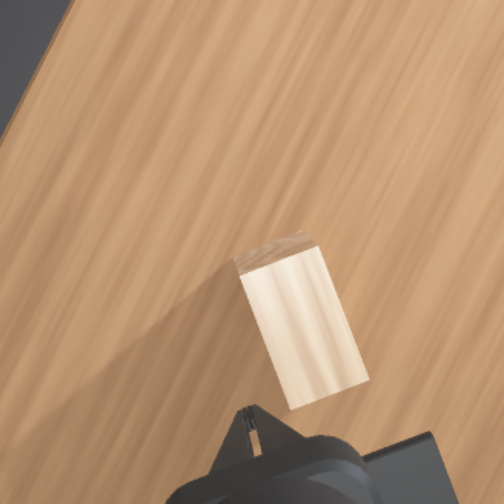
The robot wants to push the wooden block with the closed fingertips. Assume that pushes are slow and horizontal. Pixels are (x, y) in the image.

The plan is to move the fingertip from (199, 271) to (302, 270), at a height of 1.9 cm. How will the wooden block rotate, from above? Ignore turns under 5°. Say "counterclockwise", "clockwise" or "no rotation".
clockwise
